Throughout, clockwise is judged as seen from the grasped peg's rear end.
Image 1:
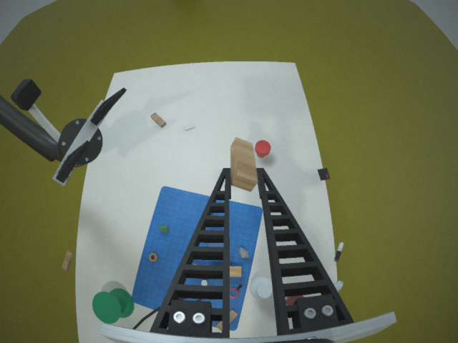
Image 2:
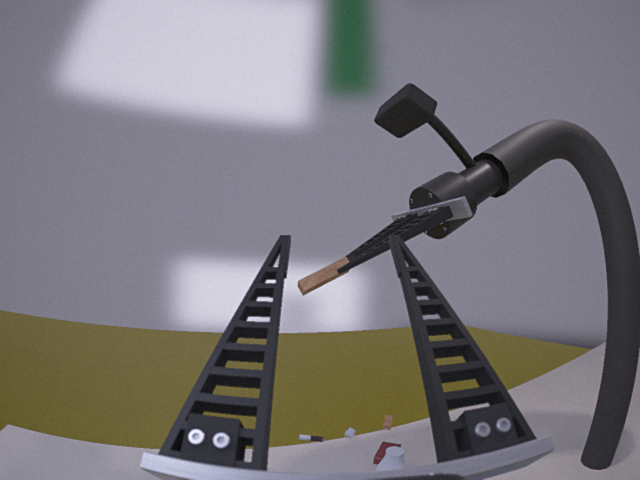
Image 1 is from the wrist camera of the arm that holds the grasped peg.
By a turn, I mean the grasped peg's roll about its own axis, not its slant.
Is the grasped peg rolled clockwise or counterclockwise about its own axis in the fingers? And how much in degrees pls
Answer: Clockwise, 25°

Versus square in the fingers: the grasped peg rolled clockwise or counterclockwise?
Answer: Clockwise

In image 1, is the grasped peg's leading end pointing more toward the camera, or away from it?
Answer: Away
